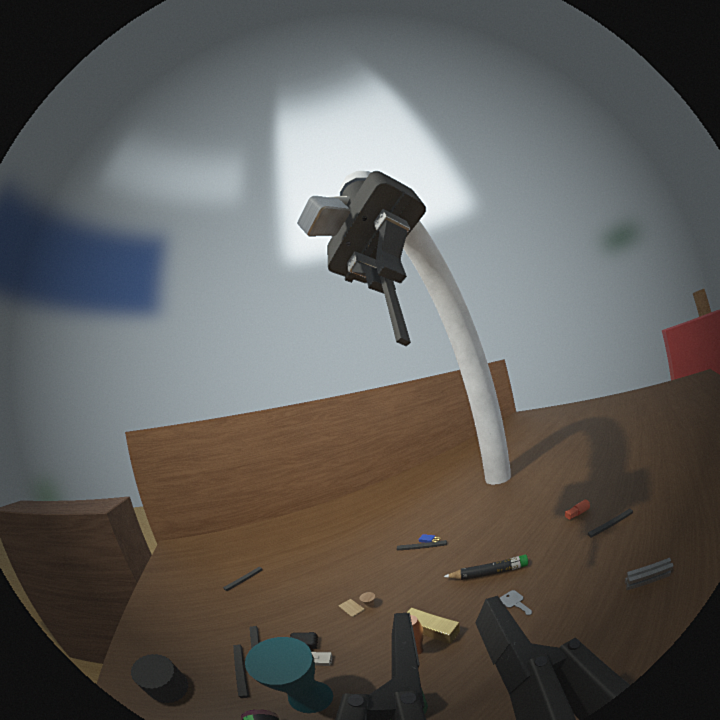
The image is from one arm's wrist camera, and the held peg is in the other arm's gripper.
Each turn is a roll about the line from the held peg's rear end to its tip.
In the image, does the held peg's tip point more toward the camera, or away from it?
toward
